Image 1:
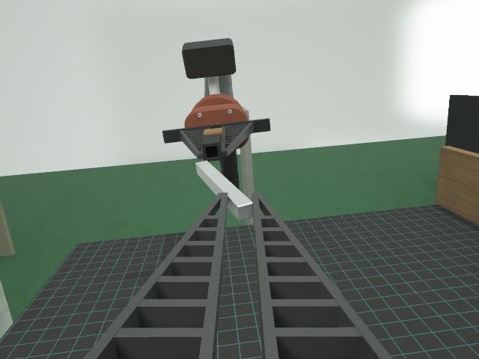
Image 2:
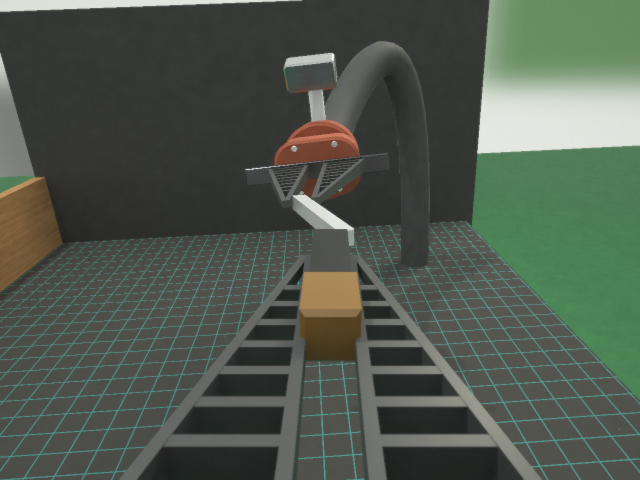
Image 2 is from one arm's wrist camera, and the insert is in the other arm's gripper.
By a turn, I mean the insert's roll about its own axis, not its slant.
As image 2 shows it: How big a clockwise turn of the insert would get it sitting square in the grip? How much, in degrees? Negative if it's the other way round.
-6.9
